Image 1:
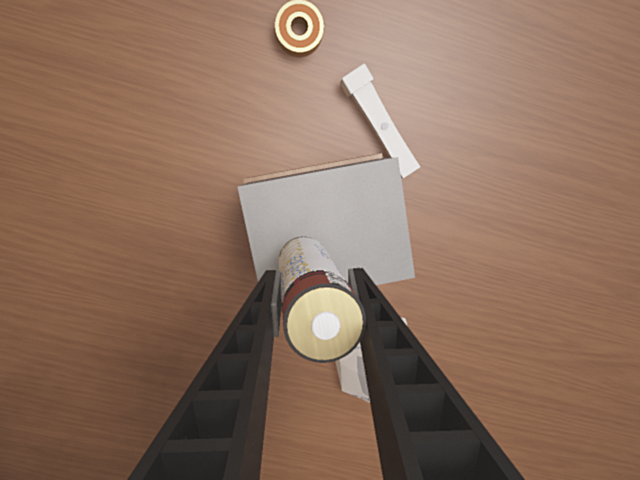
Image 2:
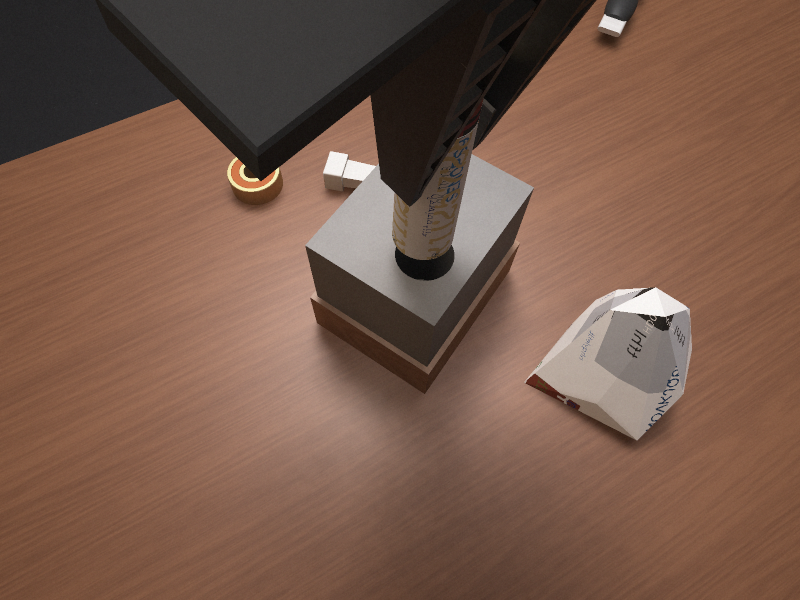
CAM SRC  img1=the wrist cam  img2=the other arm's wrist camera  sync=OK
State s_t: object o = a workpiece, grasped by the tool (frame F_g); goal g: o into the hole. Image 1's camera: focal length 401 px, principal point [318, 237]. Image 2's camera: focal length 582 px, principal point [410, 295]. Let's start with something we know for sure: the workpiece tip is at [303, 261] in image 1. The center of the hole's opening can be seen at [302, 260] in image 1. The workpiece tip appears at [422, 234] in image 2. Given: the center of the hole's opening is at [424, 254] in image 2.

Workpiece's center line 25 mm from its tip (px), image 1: [309, 277]
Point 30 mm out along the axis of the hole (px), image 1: [305, 278]
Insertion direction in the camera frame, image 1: [-0.06, -0.18, 0.98]
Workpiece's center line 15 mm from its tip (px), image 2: [426, 207]
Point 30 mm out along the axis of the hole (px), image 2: [430, 205]
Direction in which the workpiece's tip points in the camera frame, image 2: [-0.06, 0.49, 0.87]
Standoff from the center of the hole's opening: 11 mm
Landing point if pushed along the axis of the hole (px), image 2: [421, 251]
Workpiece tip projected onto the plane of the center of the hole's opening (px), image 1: [303, 255]
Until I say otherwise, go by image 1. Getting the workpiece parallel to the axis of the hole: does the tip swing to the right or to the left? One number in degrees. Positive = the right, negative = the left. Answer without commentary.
2.8
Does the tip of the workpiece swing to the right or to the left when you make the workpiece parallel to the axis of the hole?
Right
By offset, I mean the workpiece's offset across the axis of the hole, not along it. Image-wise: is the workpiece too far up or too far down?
Too far up
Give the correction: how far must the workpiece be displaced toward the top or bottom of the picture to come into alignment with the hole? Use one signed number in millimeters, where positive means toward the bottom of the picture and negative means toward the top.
+2 mm
